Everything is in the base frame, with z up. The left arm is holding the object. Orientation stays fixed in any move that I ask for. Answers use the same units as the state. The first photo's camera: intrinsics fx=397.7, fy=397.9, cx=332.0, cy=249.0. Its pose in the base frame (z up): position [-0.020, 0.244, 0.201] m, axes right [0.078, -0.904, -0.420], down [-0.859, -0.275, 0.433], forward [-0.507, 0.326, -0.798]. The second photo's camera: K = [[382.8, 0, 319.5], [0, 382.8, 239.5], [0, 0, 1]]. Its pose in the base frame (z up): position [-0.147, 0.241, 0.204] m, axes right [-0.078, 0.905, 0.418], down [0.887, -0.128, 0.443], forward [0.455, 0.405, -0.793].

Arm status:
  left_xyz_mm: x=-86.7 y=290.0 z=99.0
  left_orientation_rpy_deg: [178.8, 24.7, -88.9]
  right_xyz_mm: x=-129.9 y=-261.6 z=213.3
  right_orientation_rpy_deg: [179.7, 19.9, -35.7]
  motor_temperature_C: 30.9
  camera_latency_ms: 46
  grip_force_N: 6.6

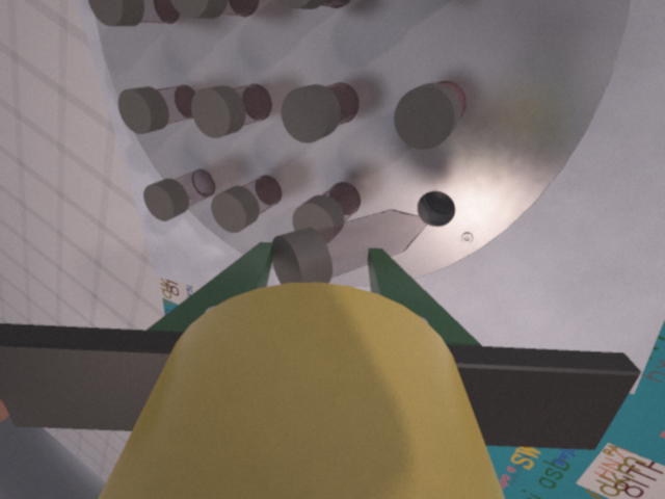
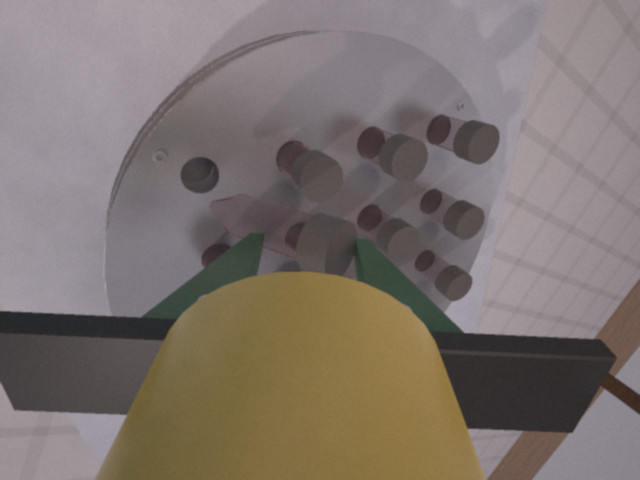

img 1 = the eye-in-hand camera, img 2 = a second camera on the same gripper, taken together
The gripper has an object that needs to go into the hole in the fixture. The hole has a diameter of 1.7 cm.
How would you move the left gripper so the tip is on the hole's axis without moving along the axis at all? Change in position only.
x=-4.3 y=-0.4 z=0.0

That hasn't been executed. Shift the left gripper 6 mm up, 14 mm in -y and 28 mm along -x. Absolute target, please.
x=-114.7 y=276.0 z=105.0
